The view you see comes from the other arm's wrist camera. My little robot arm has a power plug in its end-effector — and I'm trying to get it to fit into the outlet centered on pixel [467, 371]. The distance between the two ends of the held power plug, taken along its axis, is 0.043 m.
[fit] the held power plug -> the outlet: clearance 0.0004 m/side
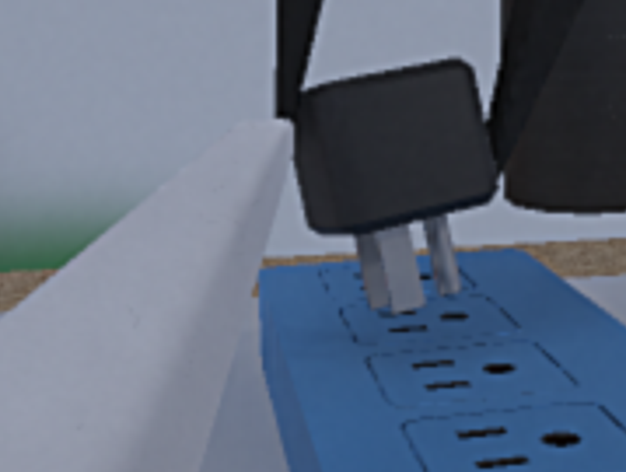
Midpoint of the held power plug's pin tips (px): (422, 302)
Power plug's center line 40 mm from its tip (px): (377, 94)
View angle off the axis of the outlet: 72.4°
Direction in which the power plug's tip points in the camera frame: [0.21, 0.98, 0.01]
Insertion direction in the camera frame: [0.03, 0.99, 0.12]
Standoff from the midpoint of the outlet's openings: 10 mm
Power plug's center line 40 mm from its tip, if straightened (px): (415, 90)
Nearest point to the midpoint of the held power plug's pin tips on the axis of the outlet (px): (466, 315)
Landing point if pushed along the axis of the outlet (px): (424, 355)

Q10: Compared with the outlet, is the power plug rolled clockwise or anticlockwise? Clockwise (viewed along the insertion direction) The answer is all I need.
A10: Anticlockwise

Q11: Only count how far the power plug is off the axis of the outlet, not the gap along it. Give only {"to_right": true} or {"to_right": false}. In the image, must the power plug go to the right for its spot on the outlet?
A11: {"to_right": true}

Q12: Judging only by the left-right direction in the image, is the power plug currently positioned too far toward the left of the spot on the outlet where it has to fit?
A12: Yes

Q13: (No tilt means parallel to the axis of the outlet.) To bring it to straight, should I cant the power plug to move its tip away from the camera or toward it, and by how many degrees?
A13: Tip away from the camera, 6.6°

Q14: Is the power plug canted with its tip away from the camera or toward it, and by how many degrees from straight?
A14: Tip toward the camera, 6.6°

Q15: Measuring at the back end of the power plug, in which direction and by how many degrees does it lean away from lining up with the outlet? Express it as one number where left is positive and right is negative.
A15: +10.4°

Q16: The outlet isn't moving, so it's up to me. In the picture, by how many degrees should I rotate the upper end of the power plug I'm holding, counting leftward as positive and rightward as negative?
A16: -10.4°

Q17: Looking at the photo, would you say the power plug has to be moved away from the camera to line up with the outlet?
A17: No

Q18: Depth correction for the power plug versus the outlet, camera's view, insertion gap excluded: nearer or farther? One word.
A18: nearer
